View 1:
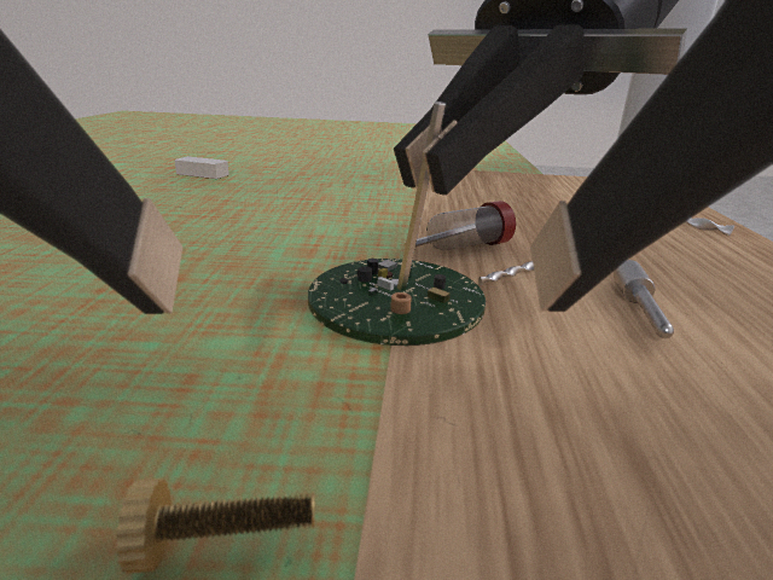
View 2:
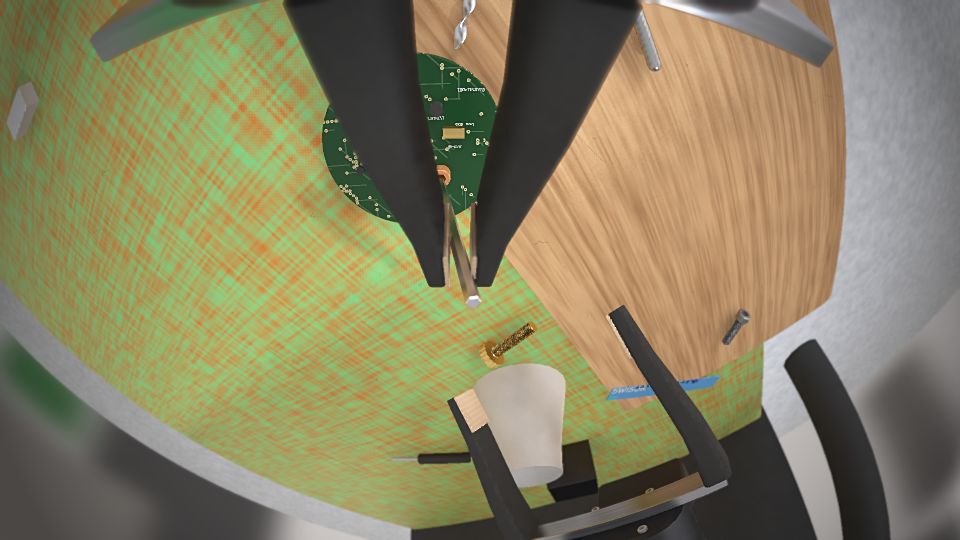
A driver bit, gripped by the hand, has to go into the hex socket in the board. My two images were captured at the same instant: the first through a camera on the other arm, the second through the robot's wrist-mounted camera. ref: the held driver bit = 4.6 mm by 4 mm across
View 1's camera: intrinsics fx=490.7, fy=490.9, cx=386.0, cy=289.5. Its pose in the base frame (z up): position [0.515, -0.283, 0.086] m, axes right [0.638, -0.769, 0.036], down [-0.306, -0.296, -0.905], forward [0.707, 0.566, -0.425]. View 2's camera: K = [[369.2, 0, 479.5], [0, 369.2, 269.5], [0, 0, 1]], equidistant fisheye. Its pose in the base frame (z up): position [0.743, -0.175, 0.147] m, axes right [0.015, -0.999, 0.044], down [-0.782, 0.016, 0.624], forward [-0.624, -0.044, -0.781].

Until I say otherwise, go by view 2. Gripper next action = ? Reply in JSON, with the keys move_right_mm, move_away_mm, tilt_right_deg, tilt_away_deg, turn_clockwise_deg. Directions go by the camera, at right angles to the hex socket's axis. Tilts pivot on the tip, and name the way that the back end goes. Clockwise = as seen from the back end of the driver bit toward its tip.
{"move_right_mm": 0.1, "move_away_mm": 0.0, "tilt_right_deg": -9, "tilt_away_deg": 1, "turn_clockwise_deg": -1}
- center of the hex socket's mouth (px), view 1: (401, 296)
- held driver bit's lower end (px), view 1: (401, 288)
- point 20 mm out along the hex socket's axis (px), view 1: (403, 254)
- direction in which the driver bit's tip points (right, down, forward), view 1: [-0.16, 0.84, 0.51]
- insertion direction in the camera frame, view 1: [-0.04, 0.90, 0.42]
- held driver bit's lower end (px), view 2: (439, 182)
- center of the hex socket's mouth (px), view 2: (440, 179)
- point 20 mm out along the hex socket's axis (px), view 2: (438, 199)
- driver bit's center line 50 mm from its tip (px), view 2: (456, 243)
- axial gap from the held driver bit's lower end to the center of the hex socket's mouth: 3.8 mm
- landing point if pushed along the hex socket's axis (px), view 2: (440, 178)
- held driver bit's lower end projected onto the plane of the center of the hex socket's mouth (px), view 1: (401, 296)
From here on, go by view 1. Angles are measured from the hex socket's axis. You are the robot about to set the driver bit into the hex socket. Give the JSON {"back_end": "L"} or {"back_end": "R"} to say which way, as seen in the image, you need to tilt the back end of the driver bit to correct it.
{"back_end": "L"}
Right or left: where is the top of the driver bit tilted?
right
